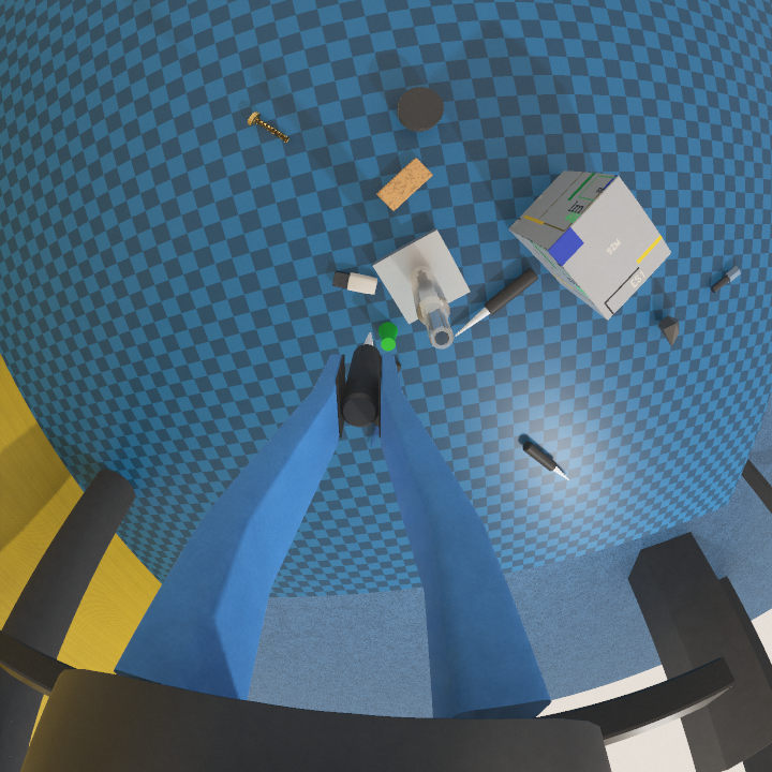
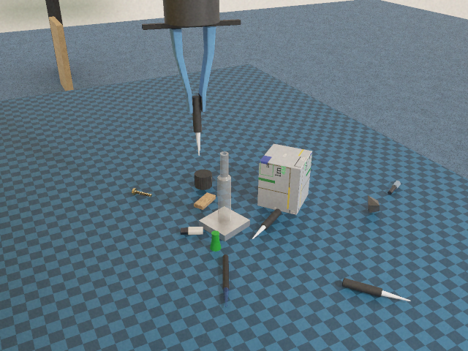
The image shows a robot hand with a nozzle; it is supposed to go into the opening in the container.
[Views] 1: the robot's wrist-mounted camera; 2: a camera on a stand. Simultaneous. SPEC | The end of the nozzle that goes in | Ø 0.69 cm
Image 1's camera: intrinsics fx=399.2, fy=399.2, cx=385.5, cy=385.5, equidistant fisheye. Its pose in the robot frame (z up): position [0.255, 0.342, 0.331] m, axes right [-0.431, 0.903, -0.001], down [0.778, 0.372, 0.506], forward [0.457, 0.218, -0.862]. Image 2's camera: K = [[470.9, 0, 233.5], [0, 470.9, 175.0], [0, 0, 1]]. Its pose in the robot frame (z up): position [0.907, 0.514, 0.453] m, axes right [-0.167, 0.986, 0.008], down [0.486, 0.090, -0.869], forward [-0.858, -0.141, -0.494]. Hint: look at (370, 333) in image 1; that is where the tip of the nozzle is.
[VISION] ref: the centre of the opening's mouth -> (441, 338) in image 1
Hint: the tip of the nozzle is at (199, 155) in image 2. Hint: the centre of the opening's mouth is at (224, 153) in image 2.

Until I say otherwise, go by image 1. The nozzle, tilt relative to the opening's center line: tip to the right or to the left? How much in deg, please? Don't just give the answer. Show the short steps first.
Tip at (370, 333)
50 mm back along its center line: (365, 369)
If it were straight, that would be at (365, 383)
The difference has a component of 1.8 px to the right
At about 2.57 px/mm, that's 1.8 / 2.57 = 0.7 mm
Its tail end leans asin(0.7 / 50) = 1° that way, so its tip points to the left
=> left, 1 degree

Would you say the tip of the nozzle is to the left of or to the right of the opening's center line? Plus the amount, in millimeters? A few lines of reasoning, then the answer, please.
Tip at (370, 333), opening at (441, 338)
Gap along the axis ≈ 0.2 mm
Pushed straight in, it lands at (370, 333)
Its miss has a component of 70.8 px to the left
Scale that way ≈ 1.99 px/mm
Offset = 70.8 / 1.99 = 35.6 mm
=> left, 35.6 mm

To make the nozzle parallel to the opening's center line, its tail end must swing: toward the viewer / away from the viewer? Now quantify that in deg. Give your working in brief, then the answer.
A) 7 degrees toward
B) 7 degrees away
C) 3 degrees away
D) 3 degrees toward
Tip at (370, 333)
50 mm back along its center line: (365, 369)
If it were straight, that would be at (365, 383)
The difference has a component of 13.7 px toward the viewer
At about 2.28 px/mm, that's 13.7 / 2.28 = 6.0 mm
Its tail end leans asin(6.0 / 50) = 7° that way, so its tip points away from the viewer
=> B

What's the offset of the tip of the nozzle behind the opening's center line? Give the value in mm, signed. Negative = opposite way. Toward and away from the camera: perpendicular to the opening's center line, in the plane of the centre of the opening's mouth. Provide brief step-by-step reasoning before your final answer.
Image 1: tip at (370, 333), opening at (441, 338)
Image 2: tip at (199, 155), opening at (224, 153)
Let g be the gap along the axis, d the offset away from image 1's camera, and s the offset to the right in image 1
s ≈ -35.6 mm
In image 1 it looks -12.9 mm out along the axis: 0.42 g + 0.89 d + 0.19 s = -12.9
In image 2 it looks -2.9 mm out along the axis: 0.89 g - 0.42 d + 0.17 s = -2.9
Solving: g = 0.2 mm, d = -7.0 mm
=> -7.0
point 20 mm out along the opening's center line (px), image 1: (447, 355)
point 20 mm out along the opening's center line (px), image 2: (224, 140)
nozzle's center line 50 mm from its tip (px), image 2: (197, 121)
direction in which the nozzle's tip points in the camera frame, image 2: [0.03, 0.92, 0.39]
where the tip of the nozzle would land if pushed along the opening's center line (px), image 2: (199, 155)

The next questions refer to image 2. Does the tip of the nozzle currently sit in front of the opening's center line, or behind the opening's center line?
in front
